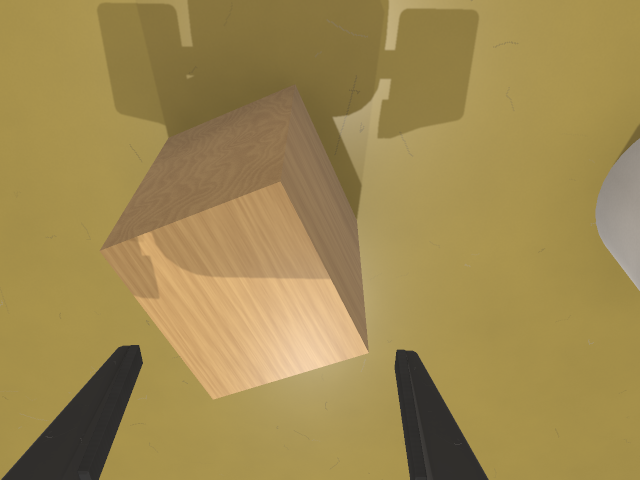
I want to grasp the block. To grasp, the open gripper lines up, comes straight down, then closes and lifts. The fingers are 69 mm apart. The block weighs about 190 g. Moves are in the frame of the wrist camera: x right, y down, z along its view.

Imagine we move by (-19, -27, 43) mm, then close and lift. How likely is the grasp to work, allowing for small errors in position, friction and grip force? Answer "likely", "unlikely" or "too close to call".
unlikely
